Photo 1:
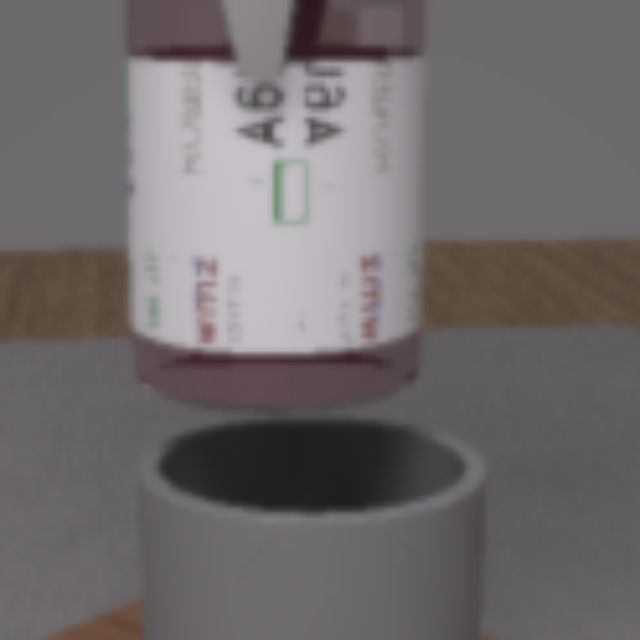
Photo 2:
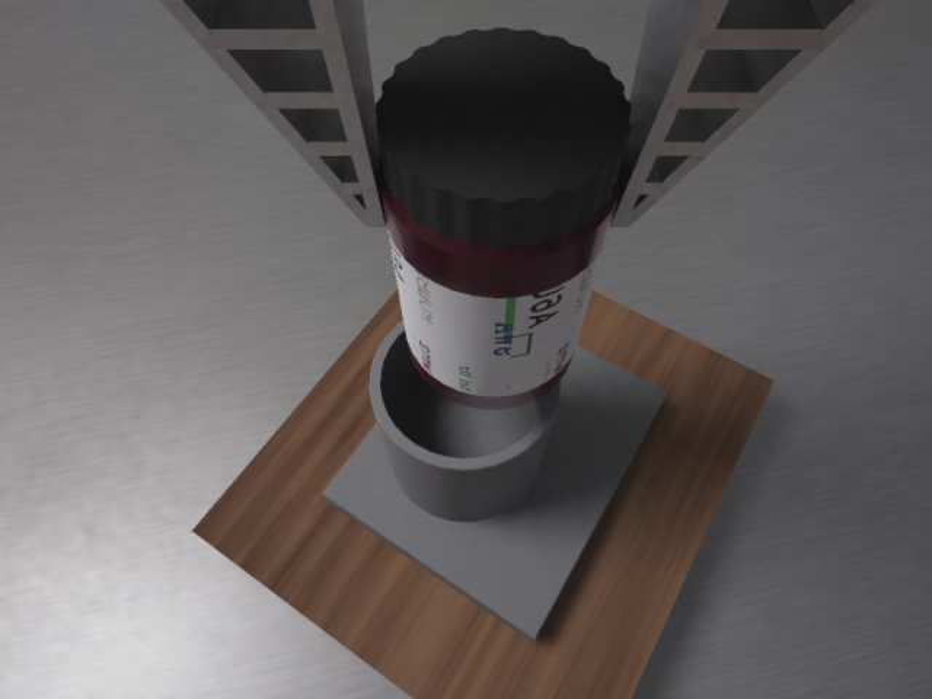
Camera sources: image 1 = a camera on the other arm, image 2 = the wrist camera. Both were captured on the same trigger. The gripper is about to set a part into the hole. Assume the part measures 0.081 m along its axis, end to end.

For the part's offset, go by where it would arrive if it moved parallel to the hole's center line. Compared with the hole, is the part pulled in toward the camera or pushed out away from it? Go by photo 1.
Pushed out

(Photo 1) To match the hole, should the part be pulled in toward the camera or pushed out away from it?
Pulled in

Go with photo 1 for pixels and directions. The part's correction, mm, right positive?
6.0 mm

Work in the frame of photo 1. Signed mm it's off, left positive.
6.0 mm

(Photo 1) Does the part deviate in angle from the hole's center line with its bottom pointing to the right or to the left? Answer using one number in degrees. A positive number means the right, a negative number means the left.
0.0

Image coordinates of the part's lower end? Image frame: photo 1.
[276, 377]

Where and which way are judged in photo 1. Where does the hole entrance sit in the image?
[312, 463]

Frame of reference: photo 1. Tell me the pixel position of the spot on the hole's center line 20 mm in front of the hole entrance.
[312, 347]

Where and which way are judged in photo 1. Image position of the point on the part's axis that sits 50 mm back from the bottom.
[275, 84]

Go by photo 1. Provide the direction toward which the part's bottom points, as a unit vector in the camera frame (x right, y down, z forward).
[0.00, 0.95, 0.31]

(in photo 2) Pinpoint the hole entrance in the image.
[465, 377]

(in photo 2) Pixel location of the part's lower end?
[491, 336]

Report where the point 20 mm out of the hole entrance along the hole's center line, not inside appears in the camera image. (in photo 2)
[464, 344]

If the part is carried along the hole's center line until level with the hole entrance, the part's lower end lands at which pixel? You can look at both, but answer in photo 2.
[489, 357]

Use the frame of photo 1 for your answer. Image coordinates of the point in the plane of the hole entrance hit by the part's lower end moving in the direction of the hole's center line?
[276, 448]

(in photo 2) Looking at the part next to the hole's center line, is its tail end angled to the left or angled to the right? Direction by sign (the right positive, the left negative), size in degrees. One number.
-0.5

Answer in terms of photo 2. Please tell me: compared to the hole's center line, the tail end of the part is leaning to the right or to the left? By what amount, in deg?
left, 0.5°
